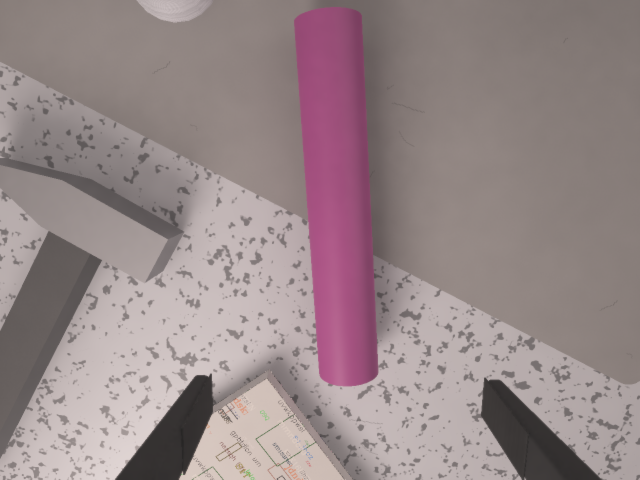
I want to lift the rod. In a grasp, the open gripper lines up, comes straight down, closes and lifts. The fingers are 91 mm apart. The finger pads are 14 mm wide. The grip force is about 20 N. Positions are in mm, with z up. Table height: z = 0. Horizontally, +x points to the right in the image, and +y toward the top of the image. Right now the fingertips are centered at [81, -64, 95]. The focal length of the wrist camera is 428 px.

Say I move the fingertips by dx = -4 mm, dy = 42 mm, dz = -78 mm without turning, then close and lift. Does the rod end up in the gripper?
Yes.

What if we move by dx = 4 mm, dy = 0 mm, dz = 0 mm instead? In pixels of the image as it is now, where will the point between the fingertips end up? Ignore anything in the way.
[359, 394]

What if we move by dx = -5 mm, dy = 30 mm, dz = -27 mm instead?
[331, 286]

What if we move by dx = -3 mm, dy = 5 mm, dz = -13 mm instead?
[336, 363]

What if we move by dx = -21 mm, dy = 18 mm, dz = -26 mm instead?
[288, 316]
